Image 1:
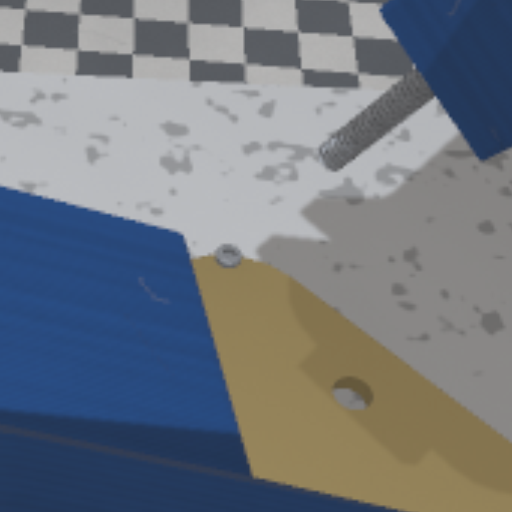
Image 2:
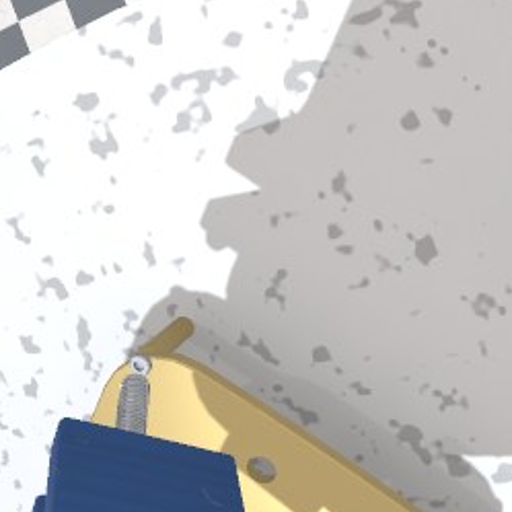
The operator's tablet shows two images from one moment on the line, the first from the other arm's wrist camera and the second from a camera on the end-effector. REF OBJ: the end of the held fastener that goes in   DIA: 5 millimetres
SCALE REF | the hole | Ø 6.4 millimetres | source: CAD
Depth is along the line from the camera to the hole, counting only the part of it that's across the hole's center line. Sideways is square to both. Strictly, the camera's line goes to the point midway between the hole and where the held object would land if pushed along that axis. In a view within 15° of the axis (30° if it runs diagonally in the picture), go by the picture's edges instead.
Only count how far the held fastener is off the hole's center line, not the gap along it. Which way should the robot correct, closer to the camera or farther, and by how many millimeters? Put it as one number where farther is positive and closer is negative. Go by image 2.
+12 mm
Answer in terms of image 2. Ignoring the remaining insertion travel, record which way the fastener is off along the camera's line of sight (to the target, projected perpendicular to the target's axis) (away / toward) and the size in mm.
Toward, 12 mm
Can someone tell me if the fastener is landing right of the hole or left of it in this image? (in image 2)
It's landing left of it.
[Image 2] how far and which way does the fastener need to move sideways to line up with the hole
28 mm right
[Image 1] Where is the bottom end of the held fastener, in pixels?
(329, 158)
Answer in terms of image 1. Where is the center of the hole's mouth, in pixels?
(352, 393)
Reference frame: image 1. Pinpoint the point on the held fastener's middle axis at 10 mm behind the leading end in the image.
(373, 122)
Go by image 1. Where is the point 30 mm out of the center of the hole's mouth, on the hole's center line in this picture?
(428, 269)
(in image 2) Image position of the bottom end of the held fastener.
(135, 385)
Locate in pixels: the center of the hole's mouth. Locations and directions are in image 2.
(261, 470)
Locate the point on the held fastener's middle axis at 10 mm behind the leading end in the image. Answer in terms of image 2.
(131, 418)
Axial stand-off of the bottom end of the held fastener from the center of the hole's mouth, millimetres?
21 mm
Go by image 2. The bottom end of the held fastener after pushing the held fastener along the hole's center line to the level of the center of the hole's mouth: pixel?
(185, 339)
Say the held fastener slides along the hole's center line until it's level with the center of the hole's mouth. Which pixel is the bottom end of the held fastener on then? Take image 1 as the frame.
(291, 248)
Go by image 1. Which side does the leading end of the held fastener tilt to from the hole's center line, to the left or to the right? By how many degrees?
Left, 23°
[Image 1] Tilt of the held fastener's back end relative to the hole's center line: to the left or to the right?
Right
